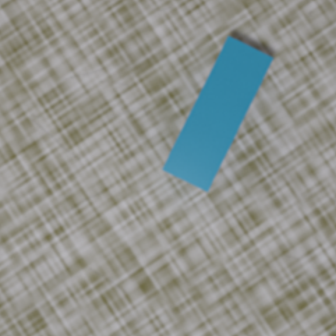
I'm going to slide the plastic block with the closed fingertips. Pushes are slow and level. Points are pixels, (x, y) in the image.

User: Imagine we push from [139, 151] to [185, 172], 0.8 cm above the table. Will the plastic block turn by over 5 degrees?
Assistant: Yes
